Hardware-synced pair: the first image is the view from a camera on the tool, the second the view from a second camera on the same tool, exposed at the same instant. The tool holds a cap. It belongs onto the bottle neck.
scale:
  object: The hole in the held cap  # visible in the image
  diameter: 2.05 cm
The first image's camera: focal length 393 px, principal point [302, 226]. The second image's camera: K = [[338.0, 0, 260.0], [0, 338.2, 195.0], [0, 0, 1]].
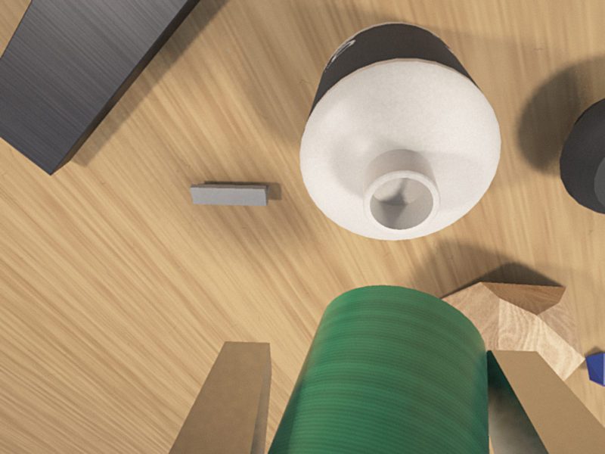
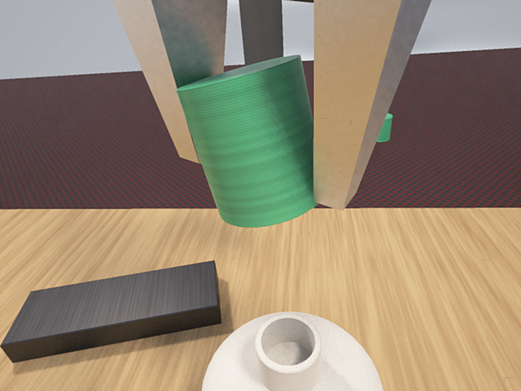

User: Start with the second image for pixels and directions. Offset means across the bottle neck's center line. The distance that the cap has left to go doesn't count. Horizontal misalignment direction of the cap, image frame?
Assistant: left
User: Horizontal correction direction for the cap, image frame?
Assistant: right
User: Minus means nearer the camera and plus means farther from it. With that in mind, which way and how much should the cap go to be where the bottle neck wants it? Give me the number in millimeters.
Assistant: -4.8 mm
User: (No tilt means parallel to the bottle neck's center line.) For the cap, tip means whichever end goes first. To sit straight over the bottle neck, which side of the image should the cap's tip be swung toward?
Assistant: Left
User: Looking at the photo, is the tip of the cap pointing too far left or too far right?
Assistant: It's pointing too far right.
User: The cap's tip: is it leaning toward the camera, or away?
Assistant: toward
